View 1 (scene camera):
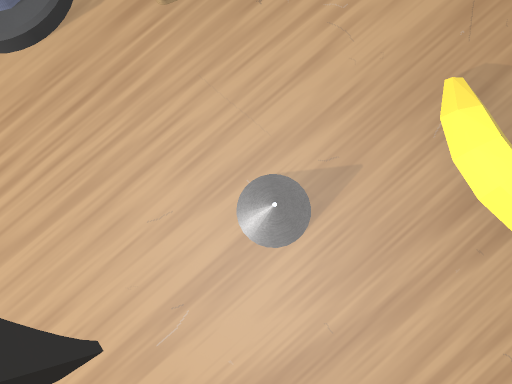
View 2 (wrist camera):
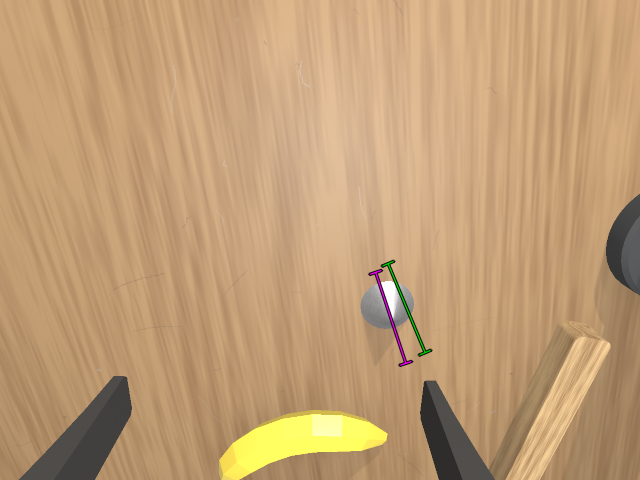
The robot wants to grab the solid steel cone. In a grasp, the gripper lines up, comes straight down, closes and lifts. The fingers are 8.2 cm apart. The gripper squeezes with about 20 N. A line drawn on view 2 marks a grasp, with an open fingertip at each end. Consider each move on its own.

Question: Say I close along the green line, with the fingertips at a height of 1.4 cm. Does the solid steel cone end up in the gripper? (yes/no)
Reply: no

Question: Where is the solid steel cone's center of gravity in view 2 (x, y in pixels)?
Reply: [388, 309]

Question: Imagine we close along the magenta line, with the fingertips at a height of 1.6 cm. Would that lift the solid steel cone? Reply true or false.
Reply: false
